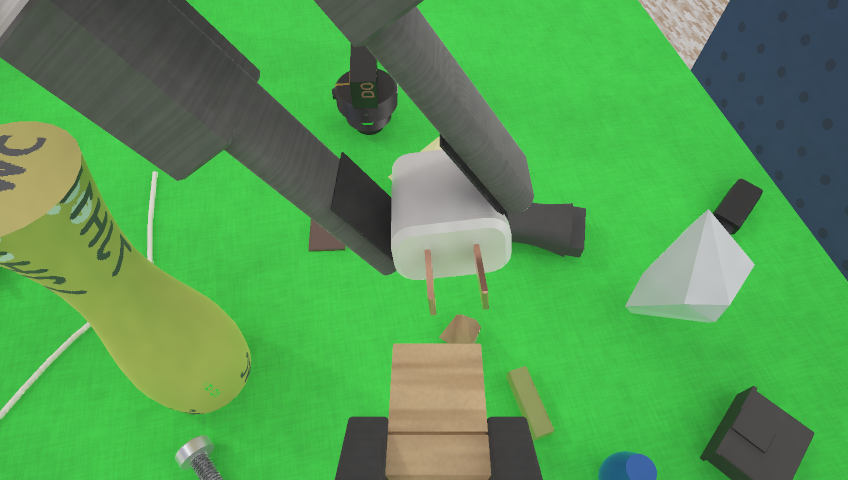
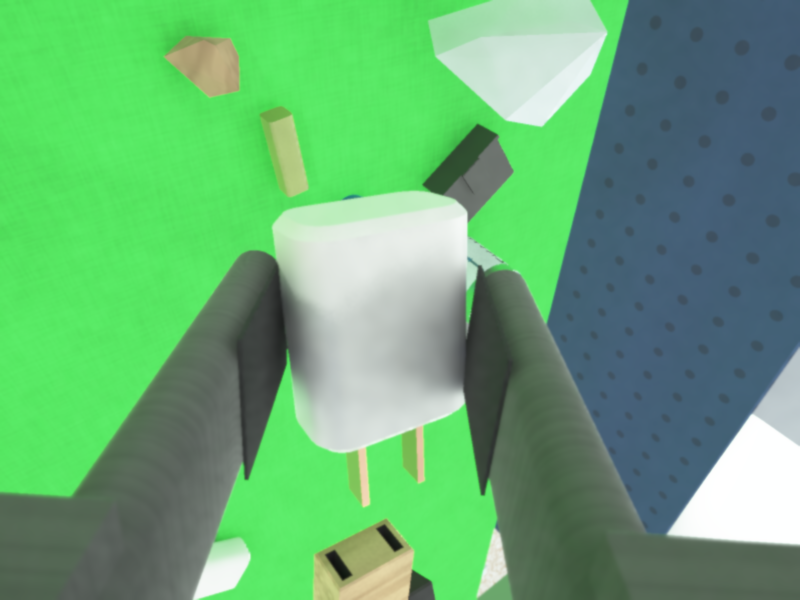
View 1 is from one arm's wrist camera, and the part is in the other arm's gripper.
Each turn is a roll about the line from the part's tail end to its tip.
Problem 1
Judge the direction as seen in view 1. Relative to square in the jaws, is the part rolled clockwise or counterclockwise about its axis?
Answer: Clockwise
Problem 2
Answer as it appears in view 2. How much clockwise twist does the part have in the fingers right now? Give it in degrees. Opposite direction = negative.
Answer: -30
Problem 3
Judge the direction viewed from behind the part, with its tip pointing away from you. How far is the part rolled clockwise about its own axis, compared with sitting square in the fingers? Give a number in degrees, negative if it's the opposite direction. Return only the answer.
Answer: -30
